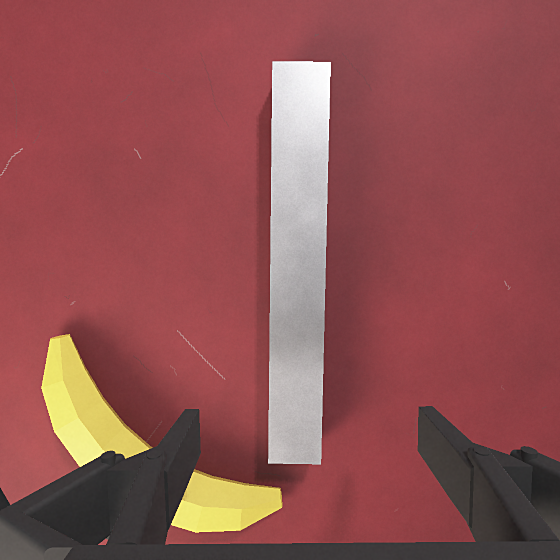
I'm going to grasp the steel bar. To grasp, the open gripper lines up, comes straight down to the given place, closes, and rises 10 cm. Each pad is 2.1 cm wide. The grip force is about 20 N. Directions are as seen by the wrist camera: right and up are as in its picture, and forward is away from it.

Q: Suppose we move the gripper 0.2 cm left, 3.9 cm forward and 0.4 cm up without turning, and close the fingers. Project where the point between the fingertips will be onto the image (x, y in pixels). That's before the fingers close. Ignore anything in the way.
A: (298, 392)

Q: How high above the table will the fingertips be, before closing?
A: 2.7 cm

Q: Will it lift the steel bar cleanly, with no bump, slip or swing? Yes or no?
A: No
